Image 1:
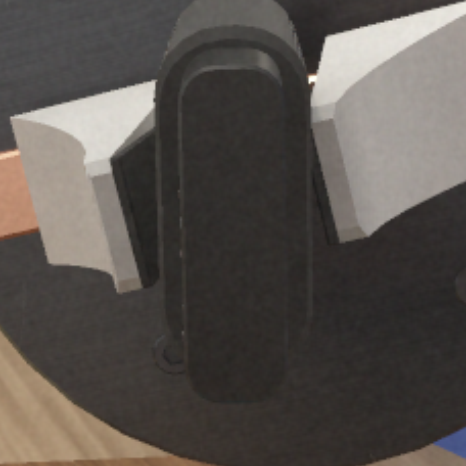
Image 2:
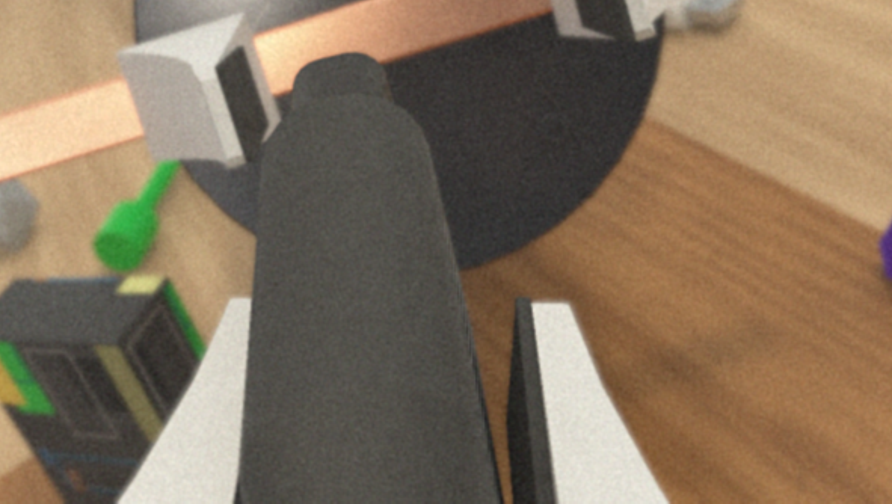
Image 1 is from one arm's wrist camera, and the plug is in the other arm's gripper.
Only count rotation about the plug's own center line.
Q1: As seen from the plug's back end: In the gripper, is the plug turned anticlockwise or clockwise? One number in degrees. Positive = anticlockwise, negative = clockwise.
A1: 13.2
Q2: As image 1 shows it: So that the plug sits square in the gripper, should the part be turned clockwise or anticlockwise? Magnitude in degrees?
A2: 13.2° anticlockwise
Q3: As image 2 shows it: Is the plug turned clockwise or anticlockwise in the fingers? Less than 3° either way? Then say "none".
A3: anticlockwise
